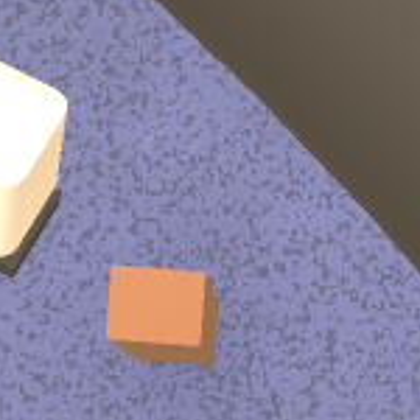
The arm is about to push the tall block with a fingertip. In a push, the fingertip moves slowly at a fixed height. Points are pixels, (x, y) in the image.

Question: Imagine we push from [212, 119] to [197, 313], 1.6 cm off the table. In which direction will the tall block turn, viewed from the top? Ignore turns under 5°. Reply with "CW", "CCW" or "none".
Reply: CW
